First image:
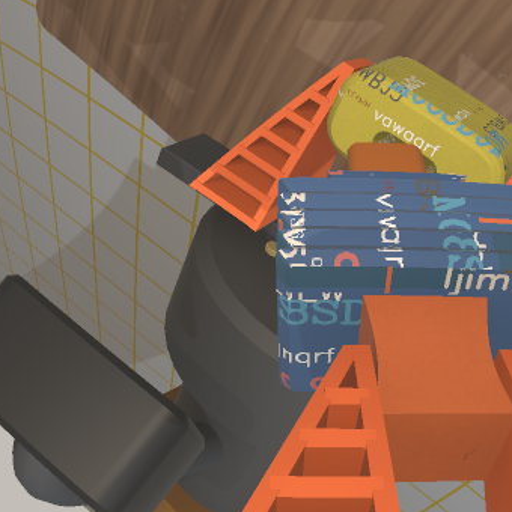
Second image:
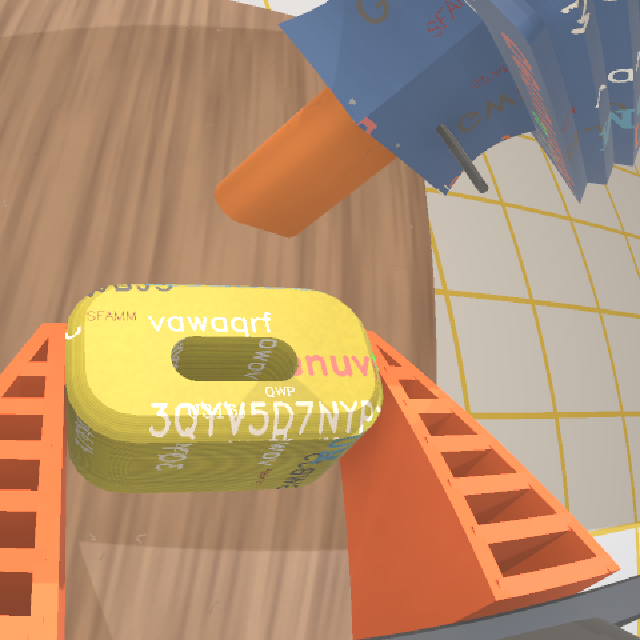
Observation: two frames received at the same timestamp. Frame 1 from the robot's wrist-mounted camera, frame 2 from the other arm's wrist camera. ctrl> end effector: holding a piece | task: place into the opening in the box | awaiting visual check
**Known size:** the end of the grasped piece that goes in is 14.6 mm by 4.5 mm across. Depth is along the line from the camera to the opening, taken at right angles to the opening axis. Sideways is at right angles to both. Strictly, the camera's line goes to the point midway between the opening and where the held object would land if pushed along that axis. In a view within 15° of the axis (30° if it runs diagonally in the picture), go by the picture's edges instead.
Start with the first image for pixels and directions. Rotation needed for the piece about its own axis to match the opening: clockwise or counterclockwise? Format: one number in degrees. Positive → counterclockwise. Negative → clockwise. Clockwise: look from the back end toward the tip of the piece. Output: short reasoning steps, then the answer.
Across its tip, its midline runs from (348, 151) to (418, 153)
Matched to the opening, that would run from (351, 141) to (415, 162)
So it's rolled about 19° counterclockwise
Final answer: -19

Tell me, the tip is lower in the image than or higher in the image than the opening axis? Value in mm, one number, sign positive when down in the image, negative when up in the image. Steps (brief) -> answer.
Tip at (384, 152), opening at (404, 157)
Gap along the axis ≈ 17.3 mm
Pushed straight in, it lands at (417, 129)
Its miss has a component of 30.6 px up in the image
Scale that way ≈ 4.2 px/mm
Offset = 30.6 / 4.2 = 7.3 mm
Final answer: -7.3

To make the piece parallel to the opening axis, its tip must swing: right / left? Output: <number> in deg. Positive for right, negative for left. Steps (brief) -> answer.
Tip at (384, 152)
50 mm back along its center line: (419, 341)
If it were straight, that would be at (232, 262)
The difference has a component of 170.3 px right
At about 6.69 px/mm, that's 170.3 / 6.69 = 25.5 mm
Its back end leans asin(25.5 / 50) = 31° that way, so its tip points left
Final answer: 31

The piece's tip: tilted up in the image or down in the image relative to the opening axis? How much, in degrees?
10 degrees up

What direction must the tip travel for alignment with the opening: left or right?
left

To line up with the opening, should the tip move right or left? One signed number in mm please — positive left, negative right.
2.5

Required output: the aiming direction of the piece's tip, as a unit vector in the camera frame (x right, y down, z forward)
[-0.01, -0.80, 0.59]

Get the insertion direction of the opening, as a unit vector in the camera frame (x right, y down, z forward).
[0.51, -0.59, 0.63]

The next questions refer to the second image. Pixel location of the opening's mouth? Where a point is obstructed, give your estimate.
(236, 358)

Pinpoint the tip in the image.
(255, 214)

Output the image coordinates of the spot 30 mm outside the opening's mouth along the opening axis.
(312, 173)

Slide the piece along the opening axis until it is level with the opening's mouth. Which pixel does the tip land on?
(224, 308)
